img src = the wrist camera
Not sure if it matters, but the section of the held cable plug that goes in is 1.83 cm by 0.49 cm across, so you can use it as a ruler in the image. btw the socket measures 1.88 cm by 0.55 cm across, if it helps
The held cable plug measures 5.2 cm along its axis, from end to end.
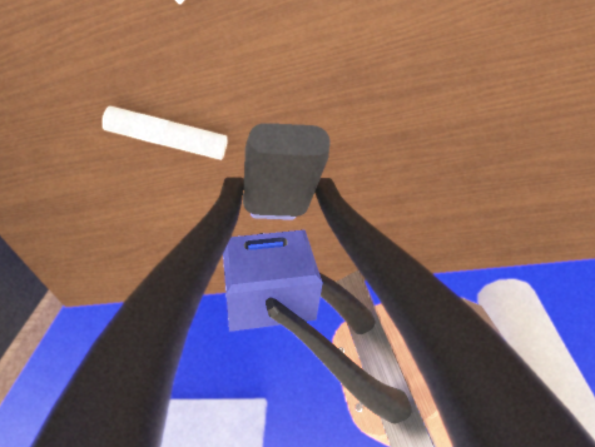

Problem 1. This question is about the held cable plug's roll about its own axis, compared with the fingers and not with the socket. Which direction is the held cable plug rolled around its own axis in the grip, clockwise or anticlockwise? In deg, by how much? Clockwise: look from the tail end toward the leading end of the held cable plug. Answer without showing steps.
1 degree clockwise
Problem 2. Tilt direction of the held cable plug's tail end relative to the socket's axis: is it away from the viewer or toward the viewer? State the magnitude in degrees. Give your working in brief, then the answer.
If it were straight, the held cable plug would be seen about 47° from end-on
It's seen about 24° from end-on
Its tail end leans 47 - 24 = 23° toward the viewer, so its leading end points away from the viewer
Answer: 23 degrees toward
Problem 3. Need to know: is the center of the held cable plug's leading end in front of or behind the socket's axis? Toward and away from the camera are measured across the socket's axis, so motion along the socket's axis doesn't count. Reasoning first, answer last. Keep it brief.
Leading end at [273, 213], socket at [265, 243]
Gap along the axis ≈ 18.8 mm
Pushed straight in, it lands at [272, 246]
Its miss has a component of 2.5 px toward the viewer
Scale that way ≈ 1.77 px/mm
Offset = 2.5 / 1.77 = 1.4 mm
Answer: In front
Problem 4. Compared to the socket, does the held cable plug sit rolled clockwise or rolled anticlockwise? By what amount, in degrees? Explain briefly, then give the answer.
Across its leading end, its midline runs from [250, 212] to [296, 214]
Matched to the socket, that would run from [250, 215] to [296, 211]
So it's rolled about 9° clockwise
Answer: 9 degrees clockwise
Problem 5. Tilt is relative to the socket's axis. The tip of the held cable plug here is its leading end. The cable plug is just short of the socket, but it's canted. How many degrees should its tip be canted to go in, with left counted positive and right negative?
-4°
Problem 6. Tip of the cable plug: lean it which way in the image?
Right
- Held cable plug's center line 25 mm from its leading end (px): [279, 184]
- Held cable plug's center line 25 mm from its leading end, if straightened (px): [275, 161]
